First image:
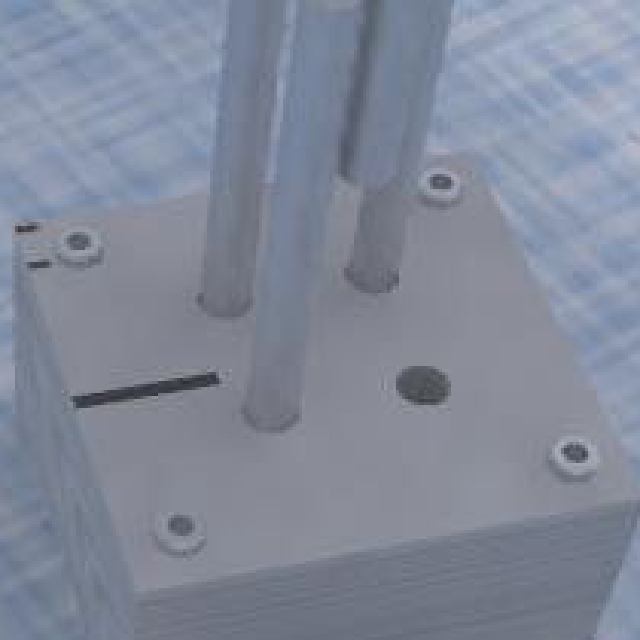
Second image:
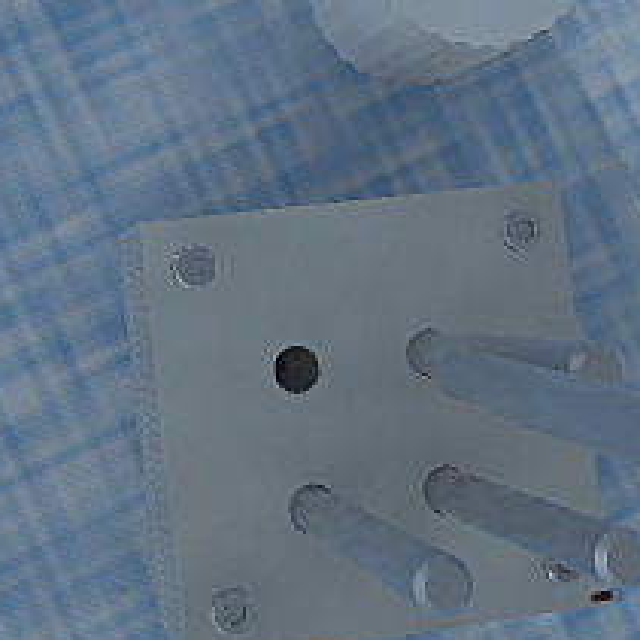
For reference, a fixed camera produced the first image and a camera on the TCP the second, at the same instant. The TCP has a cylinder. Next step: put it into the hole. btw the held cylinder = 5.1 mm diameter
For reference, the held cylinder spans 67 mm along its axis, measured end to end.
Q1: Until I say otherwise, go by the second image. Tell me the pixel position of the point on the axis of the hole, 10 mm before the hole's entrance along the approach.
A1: (317, 373)

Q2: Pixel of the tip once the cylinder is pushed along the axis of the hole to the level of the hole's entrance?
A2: (382, 363)

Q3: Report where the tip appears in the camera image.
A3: (459, 373)

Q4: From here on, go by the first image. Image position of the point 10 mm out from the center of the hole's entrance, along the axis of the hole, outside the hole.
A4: (441, 309)

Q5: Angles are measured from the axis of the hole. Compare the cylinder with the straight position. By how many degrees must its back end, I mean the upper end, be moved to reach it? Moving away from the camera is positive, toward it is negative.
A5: -3°

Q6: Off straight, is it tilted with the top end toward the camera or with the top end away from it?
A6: Top away

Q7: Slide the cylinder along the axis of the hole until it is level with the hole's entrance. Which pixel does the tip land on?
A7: (325, 399)

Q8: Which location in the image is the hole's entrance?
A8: (423, 385)

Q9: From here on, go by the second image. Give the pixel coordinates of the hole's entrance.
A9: (297, 369)

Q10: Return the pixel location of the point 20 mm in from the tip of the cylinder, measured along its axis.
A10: (533, 396)

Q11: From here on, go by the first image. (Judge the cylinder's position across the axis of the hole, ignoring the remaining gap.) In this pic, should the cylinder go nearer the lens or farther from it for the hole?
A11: Farther

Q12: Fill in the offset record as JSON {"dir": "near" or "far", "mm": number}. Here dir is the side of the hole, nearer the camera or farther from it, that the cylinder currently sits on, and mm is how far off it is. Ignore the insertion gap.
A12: {"dir": "near", "mm": 4}

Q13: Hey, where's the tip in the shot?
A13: (364, 175)
